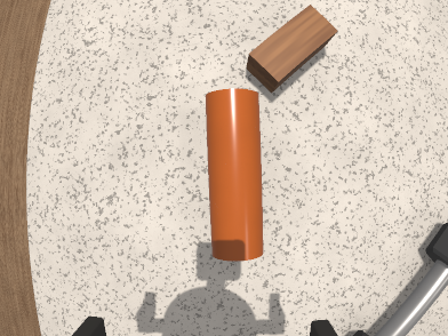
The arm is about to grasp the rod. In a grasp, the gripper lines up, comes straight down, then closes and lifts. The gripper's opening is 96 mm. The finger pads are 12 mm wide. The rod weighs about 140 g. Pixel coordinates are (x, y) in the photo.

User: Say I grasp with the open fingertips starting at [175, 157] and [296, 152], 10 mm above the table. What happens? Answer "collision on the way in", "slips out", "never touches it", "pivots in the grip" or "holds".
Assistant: holds
